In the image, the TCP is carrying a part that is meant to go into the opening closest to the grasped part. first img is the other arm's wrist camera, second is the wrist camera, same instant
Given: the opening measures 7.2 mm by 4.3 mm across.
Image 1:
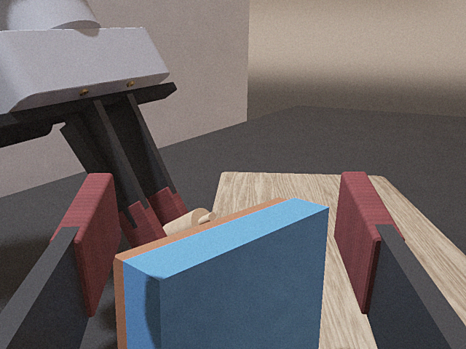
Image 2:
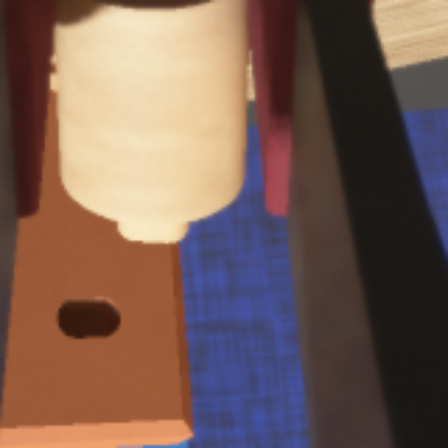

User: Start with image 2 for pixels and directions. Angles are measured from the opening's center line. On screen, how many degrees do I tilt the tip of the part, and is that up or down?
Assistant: 31°, up

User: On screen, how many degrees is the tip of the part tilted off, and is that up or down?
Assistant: 31°, down

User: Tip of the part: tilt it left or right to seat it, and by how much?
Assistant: Left by 12°

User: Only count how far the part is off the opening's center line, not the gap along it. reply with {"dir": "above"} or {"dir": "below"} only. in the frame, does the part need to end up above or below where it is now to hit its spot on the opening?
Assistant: {"dir": "below"}

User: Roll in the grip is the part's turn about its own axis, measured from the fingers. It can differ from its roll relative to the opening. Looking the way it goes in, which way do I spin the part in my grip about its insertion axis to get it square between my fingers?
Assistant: Counterclockwise

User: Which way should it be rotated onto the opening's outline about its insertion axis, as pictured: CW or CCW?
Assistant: CCW

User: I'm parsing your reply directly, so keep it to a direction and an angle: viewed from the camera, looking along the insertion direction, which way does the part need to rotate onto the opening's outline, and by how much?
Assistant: counterclockwise 13°

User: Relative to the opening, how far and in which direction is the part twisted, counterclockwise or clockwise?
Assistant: It's twisted 13° clockwise.
